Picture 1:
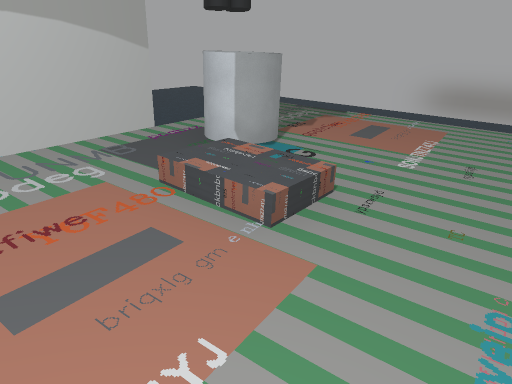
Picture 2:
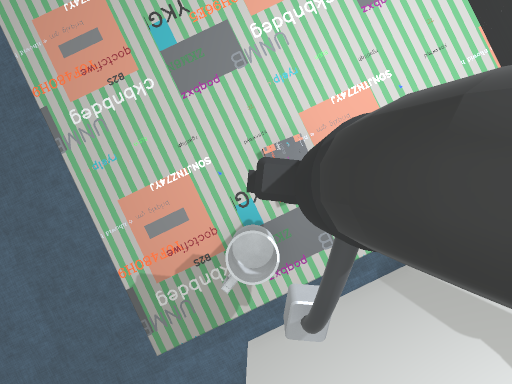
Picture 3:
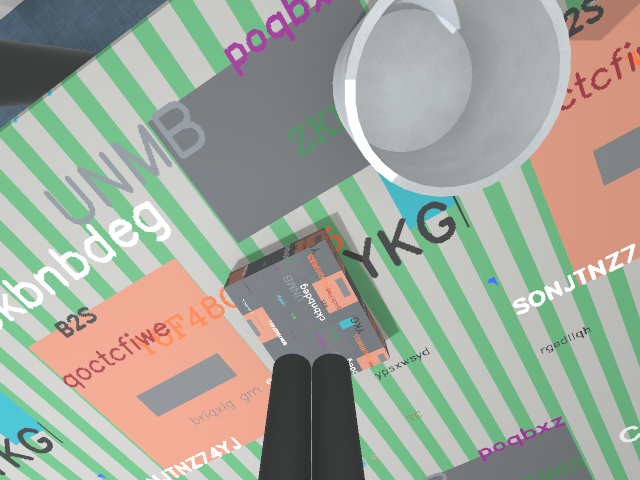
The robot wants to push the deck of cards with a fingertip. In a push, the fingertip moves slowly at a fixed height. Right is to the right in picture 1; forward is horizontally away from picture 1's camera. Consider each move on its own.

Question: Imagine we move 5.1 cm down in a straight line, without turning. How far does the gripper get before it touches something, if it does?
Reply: All the way

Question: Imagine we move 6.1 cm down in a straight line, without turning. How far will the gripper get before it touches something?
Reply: All the way

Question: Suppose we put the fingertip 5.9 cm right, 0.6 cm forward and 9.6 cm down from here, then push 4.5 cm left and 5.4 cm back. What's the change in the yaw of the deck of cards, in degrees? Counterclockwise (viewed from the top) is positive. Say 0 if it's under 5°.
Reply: -29

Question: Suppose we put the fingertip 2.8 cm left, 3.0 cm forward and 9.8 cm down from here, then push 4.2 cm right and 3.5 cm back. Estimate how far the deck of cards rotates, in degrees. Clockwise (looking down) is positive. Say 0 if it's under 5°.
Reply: 23

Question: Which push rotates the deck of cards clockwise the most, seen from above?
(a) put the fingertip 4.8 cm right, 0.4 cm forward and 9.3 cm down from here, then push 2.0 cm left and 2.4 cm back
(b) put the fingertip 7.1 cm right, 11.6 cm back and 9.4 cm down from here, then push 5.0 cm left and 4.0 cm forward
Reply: (b)

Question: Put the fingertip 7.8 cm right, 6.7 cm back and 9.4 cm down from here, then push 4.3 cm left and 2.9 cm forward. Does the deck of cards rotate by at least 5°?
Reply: Yes

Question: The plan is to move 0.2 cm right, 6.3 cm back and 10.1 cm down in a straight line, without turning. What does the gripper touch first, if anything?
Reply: The deck of cards

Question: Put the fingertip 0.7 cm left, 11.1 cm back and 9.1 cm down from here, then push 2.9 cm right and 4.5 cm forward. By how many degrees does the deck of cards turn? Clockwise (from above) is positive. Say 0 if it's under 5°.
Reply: -21
